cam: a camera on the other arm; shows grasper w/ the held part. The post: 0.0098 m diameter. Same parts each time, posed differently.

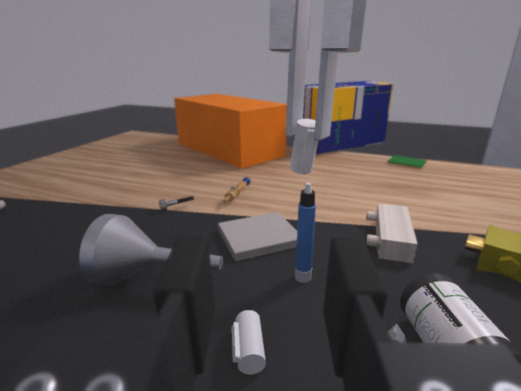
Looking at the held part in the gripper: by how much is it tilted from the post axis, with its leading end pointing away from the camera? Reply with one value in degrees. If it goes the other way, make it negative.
7.9
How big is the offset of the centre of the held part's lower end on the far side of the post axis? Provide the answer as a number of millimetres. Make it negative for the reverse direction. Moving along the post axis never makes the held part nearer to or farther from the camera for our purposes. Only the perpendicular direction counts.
3.5
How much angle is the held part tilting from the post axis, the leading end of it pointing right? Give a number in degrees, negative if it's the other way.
-7.0
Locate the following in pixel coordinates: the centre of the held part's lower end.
(300, 169)
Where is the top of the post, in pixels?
(308, 183)
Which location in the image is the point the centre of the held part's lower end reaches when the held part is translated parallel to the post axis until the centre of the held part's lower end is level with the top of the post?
(300, 181)

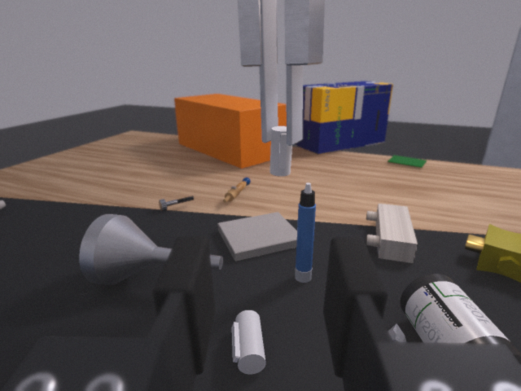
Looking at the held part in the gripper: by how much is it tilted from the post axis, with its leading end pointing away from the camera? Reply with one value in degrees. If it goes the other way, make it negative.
1.0
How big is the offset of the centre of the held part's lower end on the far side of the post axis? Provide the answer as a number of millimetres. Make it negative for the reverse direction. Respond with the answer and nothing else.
17.1
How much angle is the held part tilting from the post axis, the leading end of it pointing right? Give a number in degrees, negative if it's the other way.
-2.0
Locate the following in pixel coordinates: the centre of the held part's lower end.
(280, 172)
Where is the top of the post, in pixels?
(308, 183)
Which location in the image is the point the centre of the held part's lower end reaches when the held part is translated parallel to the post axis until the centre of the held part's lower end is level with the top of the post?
(280, 173)

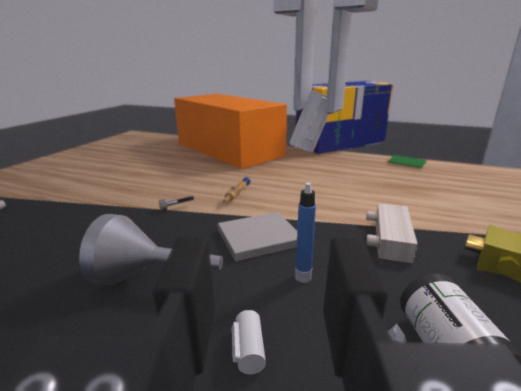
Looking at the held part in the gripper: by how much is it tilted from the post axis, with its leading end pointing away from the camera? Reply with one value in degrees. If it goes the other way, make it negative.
-8.4
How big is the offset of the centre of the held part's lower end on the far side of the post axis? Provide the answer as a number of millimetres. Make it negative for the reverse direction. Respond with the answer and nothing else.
-12.6
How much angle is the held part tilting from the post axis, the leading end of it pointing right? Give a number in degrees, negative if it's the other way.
-20.0
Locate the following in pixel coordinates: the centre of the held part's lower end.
(301, 147)
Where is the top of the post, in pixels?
(308, 183)
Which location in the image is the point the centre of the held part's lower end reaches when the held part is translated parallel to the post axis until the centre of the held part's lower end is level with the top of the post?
(299, 191)

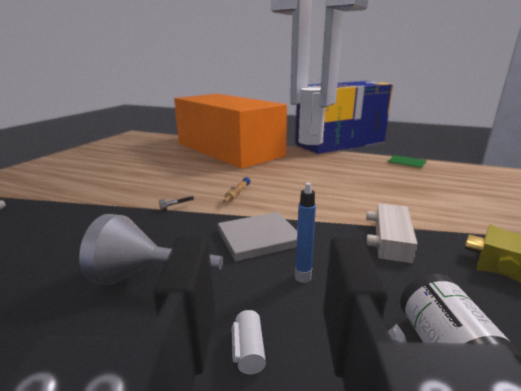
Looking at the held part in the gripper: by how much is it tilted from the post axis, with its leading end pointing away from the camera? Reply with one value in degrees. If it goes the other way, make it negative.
0.0
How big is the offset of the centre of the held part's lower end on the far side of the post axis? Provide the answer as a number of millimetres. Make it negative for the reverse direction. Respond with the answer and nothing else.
0.0
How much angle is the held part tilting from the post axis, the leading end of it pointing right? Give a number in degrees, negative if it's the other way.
0.0
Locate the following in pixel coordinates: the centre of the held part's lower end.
(310, 142)
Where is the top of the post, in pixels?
(308, 183)
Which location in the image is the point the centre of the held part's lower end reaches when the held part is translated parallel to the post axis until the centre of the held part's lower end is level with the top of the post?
(308, 183)

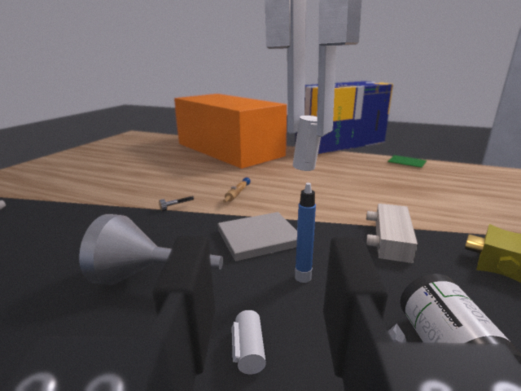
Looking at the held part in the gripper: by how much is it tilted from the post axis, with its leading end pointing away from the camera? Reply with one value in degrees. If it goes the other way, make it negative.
1.0
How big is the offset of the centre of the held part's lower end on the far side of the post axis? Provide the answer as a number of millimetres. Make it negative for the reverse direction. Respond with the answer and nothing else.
1.6
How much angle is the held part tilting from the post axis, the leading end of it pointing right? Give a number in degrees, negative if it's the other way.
-6.3
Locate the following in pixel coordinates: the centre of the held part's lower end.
(303, 166)
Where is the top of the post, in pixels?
(308, 183)
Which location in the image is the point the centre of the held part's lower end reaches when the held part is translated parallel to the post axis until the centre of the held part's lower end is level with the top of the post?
(302, 182)

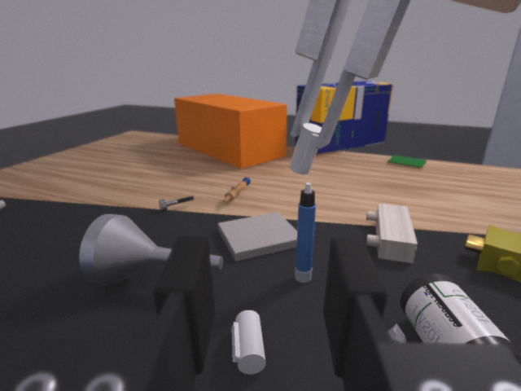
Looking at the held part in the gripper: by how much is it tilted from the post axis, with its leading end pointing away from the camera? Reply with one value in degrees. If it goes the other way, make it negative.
7.0
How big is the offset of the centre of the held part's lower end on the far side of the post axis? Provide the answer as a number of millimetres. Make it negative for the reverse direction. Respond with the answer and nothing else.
16.5
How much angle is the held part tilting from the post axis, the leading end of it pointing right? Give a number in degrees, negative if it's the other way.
-15.5
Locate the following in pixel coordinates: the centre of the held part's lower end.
(299, 169)
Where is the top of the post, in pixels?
(308, 183)
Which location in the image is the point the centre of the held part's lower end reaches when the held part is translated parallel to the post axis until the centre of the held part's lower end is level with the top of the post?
(298, 174)

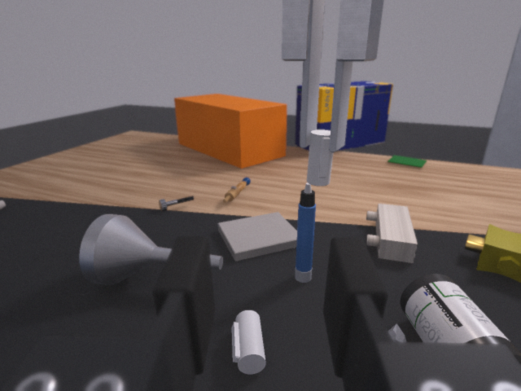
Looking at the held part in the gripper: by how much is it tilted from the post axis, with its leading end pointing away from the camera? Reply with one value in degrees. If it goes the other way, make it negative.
-0.6
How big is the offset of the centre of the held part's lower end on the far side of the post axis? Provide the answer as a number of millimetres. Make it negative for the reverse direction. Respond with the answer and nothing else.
-5.2
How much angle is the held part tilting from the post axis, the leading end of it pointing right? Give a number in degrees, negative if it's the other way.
-2.0
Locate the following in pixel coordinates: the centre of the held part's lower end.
(318, 182)
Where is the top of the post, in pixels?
(308, 183)
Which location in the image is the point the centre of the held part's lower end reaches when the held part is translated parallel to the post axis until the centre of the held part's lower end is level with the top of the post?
(317, 187)

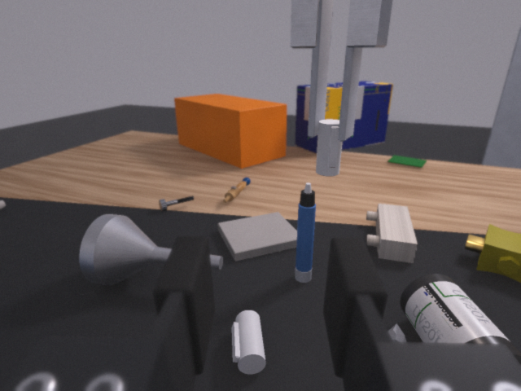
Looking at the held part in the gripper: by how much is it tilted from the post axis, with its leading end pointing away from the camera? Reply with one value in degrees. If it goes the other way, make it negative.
0.0
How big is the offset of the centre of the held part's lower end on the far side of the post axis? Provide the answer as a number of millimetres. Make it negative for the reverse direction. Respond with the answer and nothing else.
-3.8
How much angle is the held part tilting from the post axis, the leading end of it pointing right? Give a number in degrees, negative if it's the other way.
0.0
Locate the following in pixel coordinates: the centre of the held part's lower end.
(327, 172)
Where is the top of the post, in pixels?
(308, 183)
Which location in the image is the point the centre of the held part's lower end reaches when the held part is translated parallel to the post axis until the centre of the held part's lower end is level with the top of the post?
(326, 187)
